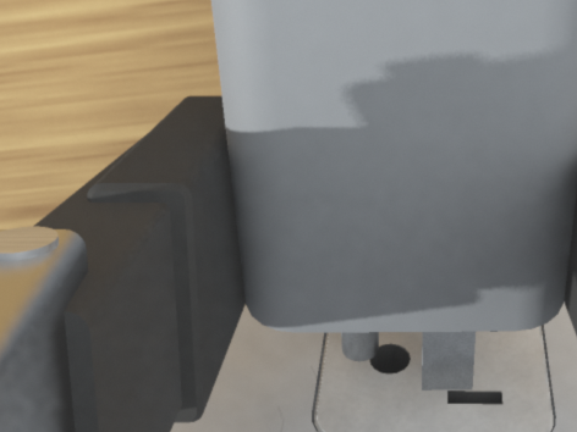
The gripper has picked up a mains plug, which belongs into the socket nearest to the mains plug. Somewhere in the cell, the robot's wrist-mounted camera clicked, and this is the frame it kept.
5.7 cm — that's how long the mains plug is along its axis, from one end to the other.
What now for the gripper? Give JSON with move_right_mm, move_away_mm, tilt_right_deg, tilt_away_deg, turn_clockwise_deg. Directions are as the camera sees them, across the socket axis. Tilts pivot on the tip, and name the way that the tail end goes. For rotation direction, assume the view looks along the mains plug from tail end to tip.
{"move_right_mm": 3.8, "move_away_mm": 0.4, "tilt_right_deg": 0, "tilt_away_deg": 0, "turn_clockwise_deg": 2}
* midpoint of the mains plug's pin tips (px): (405, 350)
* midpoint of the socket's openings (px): (434, 359)
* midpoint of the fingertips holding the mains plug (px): (406, 185)
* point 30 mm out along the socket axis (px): (439, 171)
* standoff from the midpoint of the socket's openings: 0.2 cm
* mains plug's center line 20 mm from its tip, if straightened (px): (406, 228)
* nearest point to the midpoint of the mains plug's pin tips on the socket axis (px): (434, 348)
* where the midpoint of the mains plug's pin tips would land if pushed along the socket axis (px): (405, 361)
